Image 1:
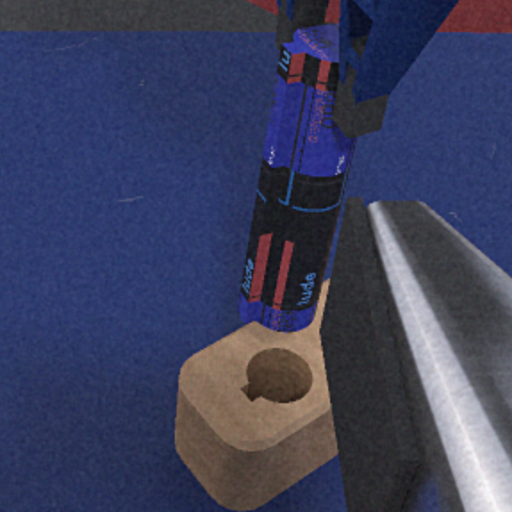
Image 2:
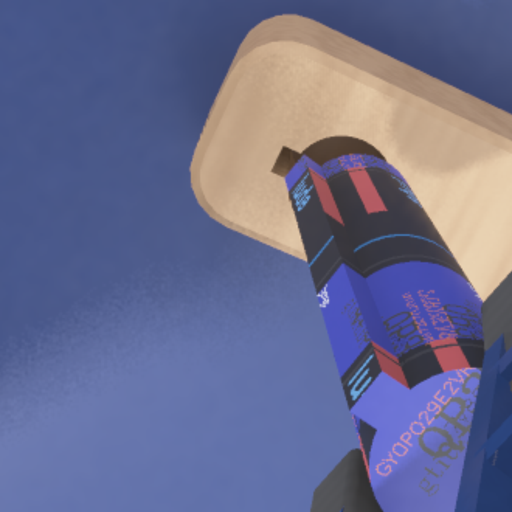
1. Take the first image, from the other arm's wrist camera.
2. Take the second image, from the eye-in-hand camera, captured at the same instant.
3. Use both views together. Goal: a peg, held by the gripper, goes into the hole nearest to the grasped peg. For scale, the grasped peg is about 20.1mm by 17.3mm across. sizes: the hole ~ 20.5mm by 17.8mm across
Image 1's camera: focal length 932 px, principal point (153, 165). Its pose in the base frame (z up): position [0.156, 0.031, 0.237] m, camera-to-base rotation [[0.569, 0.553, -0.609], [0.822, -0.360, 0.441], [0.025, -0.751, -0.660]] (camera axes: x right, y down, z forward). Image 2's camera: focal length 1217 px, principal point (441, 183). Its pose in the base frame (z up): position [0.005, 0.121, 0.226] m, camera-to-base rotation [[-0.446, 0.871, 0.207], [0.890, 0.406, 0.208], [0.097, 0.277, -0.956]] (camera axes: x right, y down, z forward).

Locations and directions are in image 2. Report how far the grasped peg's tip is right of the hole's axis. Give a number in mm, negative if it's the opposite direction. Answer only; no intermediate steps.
2.0

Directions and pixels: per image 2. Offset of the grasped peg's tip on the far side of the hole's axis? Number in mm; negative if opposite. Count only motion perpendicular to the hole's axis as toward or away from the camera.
-3.2

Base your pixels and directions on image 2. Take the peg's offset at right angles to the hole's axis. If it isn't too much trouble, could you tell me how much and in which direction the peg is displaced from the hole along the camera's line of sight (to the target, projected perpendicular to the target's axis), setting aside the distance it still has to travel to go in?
3.2 mm toward the camera

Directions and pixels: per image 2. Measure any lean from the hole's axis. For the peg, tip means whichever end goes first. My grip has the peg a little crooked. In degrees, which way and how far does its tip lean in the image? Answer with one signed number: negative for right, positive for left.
6°

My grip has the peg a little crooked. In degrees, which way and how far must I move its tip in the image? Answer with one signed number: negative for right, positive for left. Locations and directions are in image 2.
-6°

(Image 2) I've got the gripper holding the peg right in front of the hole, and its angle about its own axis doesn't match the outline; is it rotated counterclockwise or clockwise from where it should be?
It's rotated 13° clockwise from where it should be.
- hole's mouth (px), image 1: (279, 374)
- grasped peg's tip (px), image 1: (281, 307)
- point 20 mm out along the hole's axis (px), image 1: (288, 327)
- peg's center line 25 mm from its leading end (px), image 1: (296, 231)
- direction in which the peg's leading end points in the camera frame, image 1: [-0.07, 0.81, 0.59]
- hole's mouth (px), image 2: (341, 187)
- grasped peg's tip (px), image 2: (355, 211)
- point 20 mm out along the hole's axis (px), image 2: (343, 224)
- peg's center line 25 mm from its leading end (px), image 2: (380, 267)
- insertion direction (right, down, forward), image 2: [-0.10, -0.28, 0.96]
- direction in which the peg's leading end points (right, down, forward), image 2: [-0.19, -0.27, 0.94]
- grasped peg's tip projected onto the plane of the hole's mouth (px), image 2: (351, 168)
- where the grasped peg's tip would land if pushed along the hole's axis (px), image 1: (270, 365)

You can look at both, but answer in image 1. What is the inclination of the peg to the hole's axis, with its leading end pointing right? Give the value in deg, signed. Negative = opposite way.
-1

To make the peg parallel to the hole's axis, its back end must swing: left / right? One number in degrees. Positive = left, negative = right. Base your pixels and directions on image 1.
1
